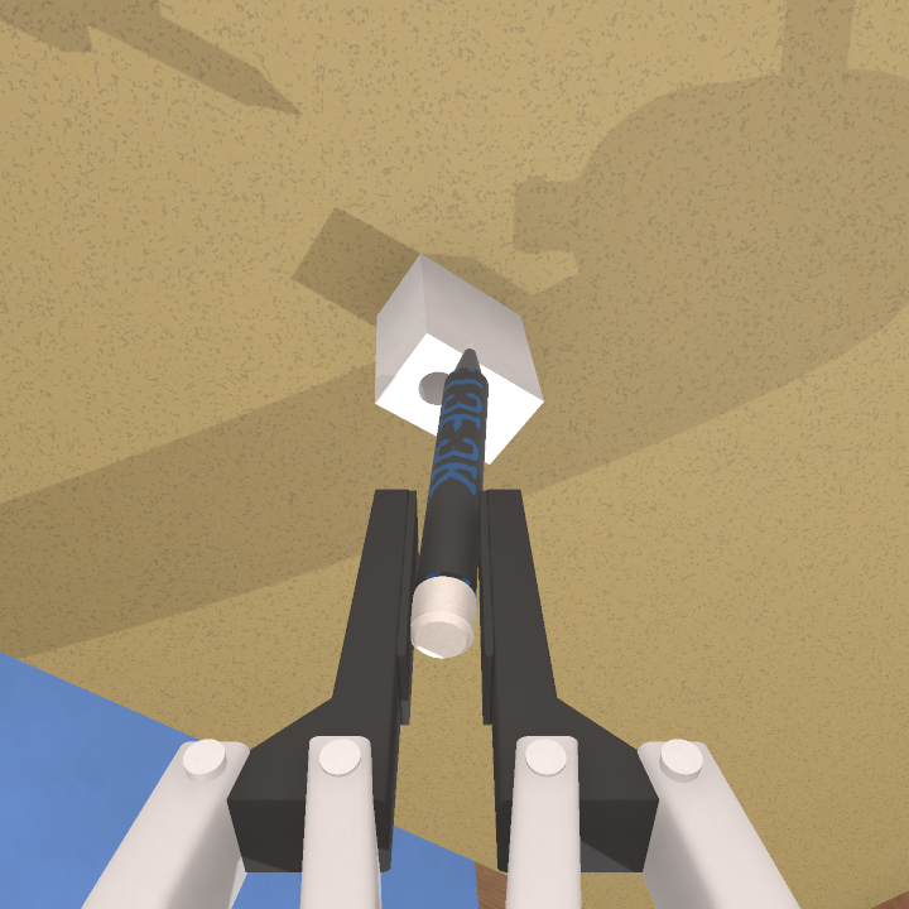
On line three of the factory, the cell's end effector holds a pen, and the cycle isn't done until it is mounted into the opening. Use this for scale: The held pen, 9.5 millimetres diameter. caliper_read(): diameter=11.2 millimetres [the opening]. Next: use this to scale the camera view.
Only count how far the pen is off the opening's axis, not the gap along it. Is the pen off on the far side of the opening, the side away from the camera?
No
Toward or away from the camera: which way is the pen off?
Toward the camera
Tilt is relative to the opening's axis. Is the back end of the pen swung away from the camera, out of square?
No
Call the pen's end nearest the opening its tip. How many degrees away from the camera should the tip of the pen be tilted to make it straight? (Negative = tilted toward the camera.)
-2°
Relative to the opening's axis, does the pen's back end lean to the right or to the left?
left
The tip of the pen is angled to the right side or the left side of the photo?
It is angled to the right side.
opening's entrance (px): (437, 388)
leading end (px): (470, 344)
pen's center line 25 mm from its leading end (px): (465, 399)
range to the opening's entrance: 24.4 cm
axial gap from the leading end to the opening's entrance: 34.1 mm
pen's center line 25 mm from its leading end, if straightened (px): (480, 401)
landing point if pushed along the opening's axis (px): (460, 282)
